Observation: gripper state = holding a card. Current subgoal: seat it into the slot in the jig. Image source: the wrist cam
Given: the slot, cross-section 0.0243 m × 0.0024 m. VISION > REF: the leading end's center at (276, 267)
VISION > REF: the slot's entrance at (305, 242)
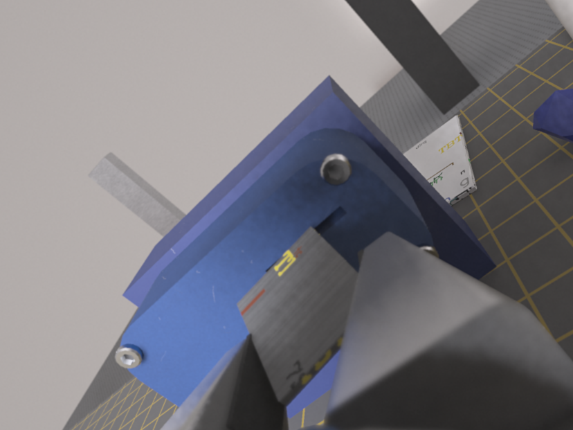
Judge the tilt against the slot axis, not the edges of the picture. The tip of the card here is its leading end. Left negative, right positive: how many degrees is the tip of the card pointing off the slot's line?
-20.9°

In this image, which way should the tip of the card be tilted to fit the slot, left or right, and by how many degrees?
Right, 20.9 degrees

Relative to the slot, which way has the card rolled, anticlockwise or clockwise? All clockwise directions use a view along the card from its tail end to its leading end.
Clockwise

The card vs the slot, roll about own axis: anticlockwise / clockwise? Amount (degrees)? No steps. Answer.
2.7° clockwise

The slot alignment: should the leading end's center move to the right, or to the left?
Right

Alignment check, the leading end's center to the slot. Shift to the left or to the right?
Right

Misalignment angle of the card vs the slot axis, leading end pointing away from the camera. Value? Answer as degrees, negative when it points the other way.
6.1

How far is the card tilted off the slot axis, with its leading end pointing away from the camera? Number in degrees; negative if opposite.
6.1

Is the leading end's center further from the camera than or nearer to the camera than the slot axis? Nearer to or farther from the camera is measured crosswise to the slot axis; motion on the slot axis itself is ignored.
Further

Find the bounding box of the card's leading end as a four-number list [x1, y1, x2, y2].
[236, 225, 316, 308]

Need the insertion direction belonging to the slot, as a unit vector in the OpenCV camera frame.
[-0.01, -0.39, 0.92]

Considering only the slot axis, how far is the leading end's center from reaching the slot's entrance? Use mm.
4.0 mm

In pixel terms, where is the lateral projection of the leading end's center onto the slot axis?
(304, 251)

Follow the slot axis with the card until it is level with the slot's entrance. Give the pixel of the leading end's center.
(277, 257)
